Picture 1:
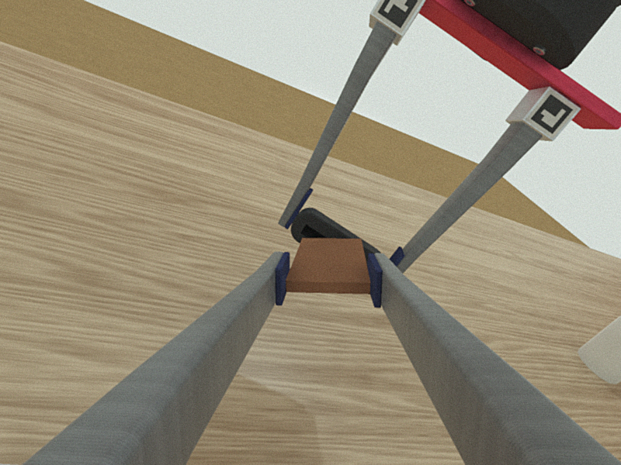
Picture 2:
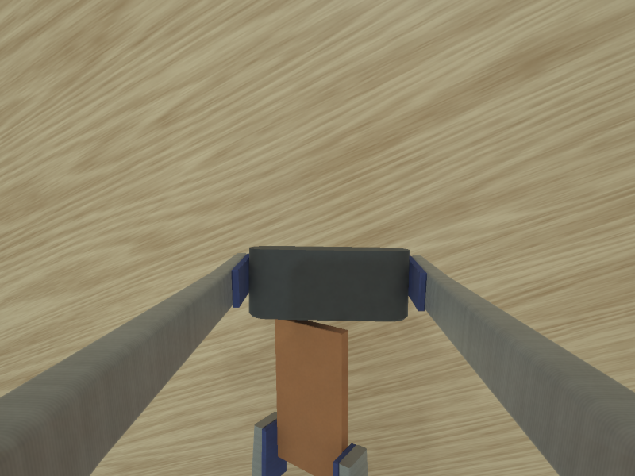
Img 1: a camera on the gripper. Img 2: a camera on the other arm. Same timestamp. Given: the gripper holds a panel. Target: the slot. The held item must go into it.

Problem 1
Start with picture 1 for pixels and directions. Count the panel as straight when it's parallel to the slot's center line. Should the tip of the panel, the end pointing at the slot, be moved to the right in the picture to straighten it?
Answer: No
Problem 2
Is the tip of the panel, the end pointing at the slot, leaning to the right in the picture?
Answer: Yes
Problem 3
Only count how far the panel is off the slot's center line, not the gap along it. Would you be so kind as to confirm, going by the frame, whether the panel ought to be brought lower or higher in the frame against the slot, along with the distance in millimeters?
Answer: Lower, 1.9 mm
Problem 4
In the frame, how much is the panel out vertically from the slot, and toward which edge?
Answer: 1.9 mm, toward the top edge
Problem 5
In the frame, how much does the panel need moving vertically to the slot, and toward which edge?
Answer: 1.9 mm, toward the bottom edge
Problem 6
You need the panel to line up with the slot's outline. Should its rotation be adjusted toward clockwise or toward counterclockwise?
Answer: It should be adjusted toward clockwise.
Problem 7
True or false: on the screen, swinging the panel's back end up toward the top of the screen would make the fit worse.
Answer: False
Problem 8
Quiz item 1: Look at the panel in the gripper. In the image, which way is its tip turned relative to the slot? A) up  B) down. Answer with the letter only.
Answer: A
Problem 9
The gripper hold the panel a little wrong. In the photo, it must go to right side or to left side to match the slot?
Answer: Left side
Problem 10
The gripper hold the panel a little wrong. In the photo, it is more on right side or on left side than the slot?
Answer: Right side
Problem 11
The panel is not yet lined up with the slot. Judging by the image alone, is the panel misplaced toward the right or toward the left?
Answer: Toward the right
